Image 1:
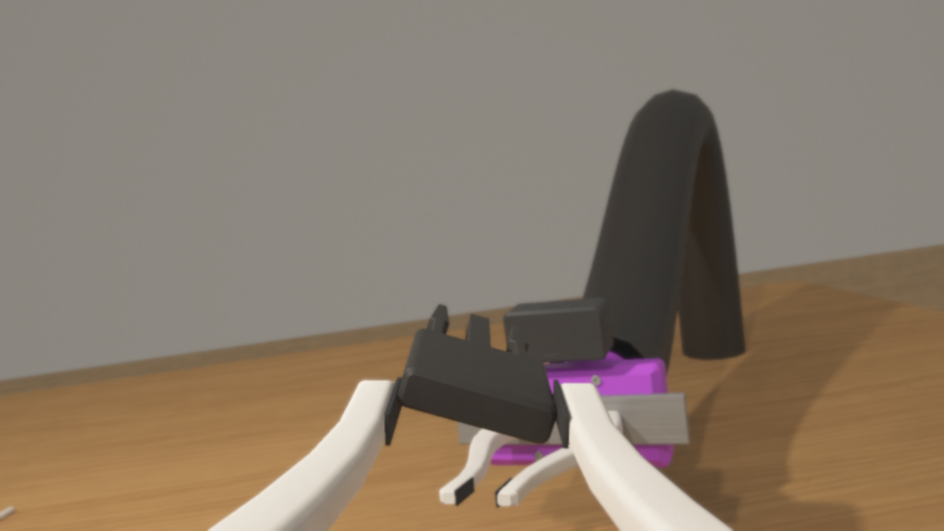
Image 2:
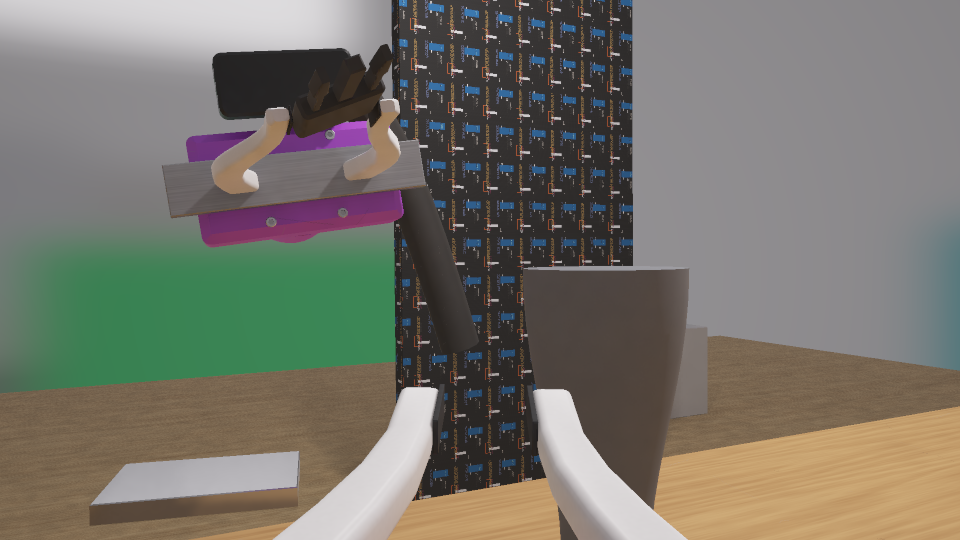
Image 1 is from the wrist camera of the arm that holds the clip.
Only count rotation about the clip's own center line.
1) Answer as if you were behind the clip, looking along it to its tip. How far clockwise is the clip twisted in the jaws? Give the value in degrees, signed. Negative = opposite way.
+16
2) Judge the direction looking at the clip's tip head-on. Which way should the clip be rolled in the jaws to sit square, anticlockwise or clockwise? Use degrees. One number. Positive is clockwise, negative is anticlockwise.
+16
